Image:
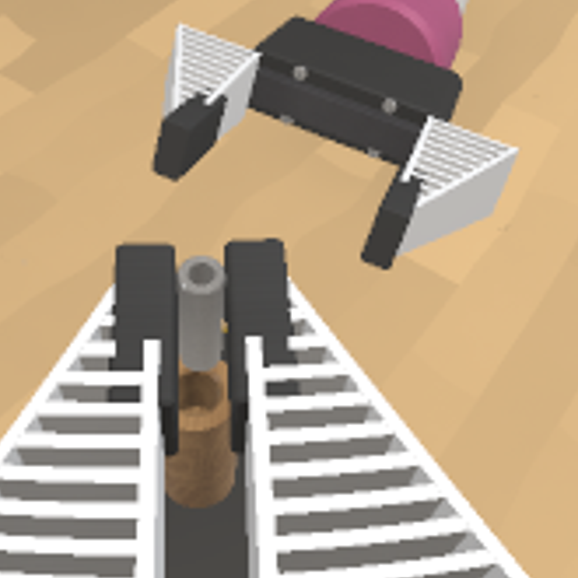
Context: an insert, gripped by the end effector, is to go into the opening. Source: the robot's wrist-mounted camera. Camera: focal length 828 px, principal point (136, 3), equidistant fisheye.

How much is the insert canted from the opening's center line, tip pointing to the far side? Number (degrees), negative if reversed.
1
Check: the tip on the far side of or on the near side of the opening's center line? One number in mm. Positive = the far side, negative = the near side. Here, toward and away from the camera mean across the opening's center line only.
1.2
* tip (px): (200, 353)
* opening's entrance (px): (195, 391)
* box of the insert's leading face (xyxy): [179, 336, 221, 371]
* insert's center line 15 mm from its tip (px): (201, 311)
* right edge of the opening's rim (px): (220, 390)
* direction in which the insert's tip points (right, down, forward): [0.05, 0.80, 0.60]
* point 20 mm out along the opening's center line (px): (193, 340)
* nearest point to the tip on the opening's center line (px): (193, 359)
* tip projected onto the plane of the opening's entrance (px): (201, 385)
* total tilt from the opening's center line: 2 deg
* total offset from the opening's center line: 1.7 mm
